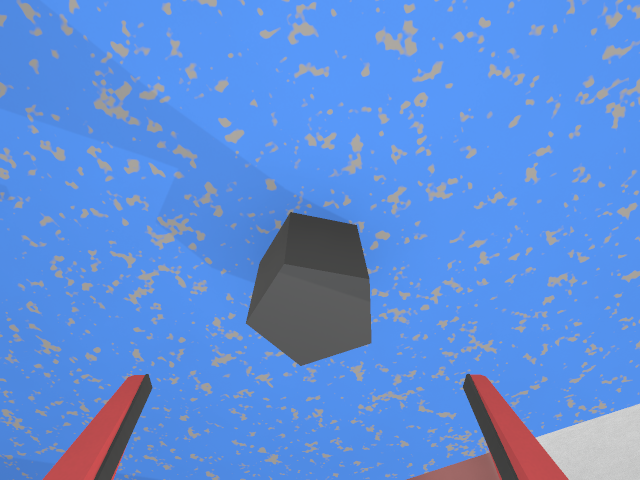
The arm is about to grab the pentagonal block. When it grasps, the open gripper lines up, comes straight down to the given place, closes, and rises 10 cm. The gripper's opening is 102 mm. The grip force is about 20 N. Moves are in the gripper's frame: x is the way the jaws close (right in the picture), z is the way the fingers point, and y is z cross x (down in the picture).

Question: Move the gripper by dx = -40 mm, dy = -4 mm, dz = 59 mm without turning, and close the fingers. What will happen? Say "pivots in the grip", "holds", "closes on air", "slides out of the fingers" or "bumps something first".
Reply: bumps something first

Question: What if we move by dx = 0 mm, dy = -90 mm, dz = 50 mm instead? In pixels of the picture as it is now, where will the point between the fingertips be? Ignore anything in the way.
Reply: [311, 64]

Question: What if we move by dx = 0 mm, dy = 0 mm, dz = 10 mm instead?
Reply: [309, 356]

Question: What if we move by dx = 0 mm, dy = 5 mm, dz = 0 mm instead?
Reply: [309, 391]

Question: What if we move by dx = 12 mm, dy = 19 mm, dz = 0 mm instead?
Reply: [343, 418]

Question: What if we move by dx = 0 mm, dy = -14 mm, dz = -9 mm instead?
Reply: [310, 372]

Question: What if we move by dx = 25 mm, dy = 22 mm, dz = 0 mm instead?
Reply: [379, 423]

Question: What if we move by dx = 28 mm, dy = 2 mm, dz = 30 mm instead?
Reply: [379, 322]
